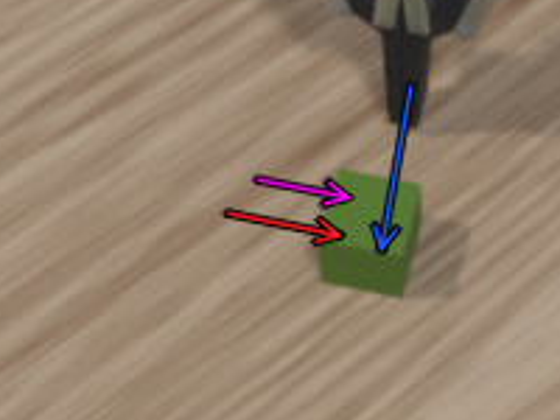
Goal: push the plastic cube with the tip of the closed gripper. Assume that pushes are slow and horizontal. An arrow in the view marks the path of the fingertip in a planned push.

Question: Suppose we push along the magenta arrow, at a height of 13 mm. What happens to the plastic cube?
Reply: It slides, and turns clockwise by about 10° (seen from above).

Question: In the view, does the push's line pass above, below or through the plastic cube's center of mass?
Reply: Above it

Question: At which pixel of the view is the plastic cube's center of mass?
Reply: (370, 233)

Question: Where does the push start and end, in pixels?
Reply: From (257, 179) to (348, 197)
